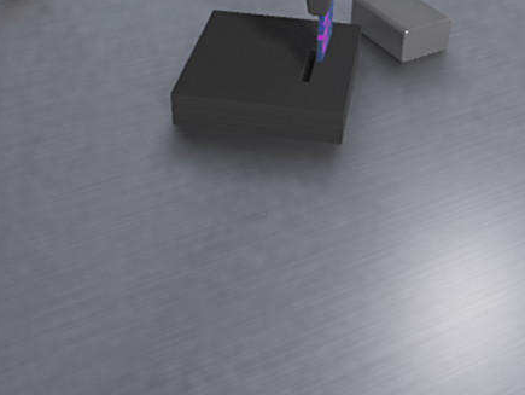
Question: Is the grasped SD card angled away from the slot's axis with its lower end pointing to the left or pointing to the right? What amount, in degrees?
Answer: 0.0°
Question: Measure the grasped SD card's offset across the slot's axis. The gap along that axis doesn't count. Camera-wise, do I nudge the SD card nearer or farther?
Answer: farther
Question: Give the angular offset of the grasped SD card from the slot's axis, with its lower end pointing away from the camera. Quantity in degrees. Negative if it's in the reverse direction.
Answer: 0.1
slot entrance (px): x=309, y=65
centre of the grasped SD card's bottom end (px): x=324, y=46
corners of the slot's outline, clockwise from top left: x=310, y=49, x=317, y=50, x=308, y=81, x=301, y=80
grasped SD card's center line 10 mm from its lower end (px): x=325, y=24
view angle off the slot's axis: 58.8°
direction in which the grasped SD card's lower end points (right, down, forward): [-0.03, 0.81, 0.59]
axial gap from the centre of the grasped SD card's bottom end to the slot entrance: 9.7 mm
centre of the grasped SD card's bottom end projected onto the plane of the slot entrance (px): x=323, y=68
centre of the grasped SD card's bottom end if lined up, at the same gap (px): x=310, y=43
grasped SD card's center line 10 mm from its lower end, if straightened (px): x=325, y=24
